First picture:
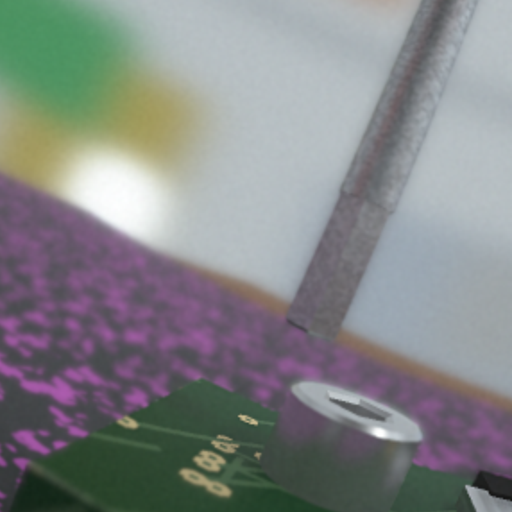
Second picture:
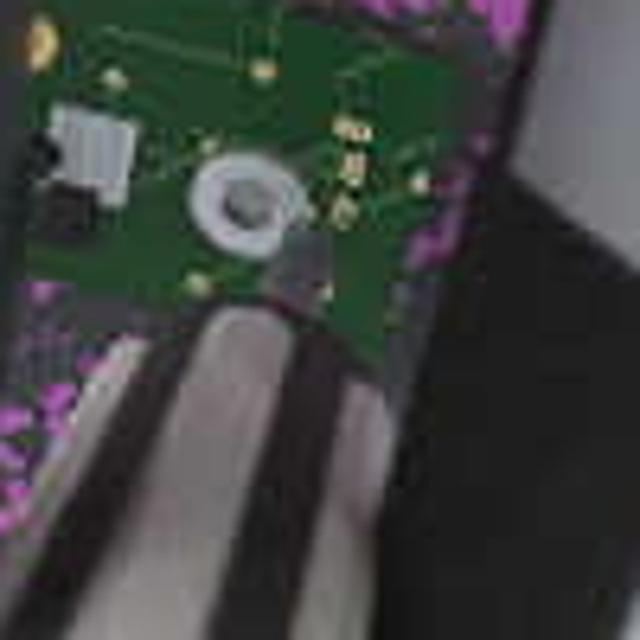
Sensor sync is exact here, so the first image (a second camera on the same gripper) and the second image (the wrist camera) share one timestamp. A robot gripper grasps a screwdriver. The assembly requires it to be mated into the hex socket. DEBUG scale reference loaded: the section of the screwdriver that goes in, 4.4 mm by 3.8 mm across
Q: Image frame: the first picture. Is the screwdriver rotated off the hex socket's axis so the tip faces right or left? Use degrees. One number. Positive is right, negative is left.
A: -1

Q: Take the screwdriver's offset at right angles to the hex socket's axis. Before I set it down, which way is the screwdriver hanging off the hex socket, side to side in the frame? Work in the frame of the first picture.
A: Left

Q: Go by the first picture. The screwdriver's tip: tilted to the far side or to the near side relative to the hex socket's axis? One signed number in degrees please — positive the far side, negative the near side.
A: 0
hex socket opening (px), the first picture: (359, 407)
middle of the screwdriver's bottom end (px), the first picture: (309, 331)
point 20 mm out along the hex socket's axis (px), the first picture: (463, 146)
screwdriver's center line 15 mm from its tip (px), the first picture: (392, 140)
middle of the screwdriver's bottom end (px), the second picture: (309, 239)
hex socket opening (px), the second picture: (249, 206)
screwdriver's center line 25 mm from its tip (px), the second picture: (287, 306)
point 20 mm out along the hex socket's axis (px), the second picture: (231, 255)
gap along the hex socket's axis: 3.7 mm
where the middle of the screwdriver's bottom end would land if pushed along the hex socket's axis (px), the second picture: (311, 231)
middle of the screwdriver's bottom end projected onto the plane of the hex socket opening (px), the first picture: (289, 377)
